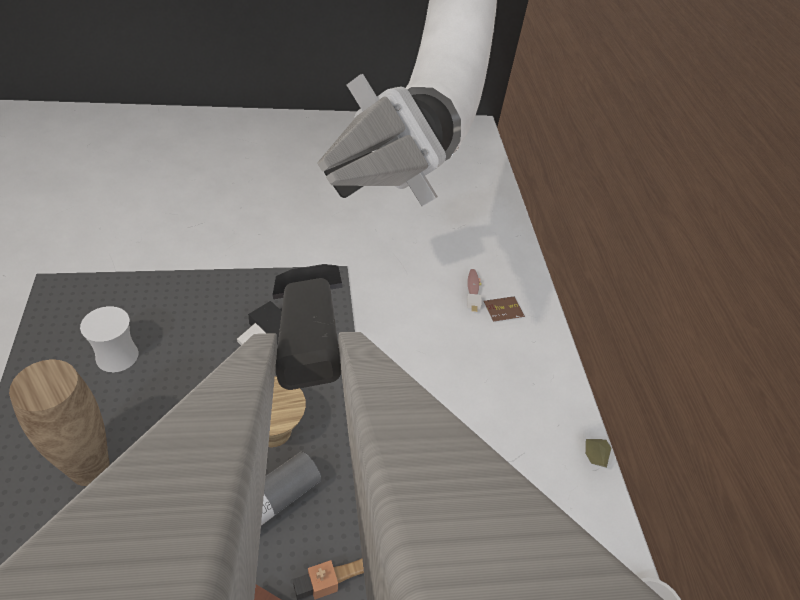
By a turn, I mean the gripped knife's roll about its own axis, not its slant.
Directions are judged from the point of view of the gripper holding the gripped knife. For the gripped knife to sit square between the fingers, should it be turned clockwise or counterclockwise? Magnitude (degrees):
10° clockwise
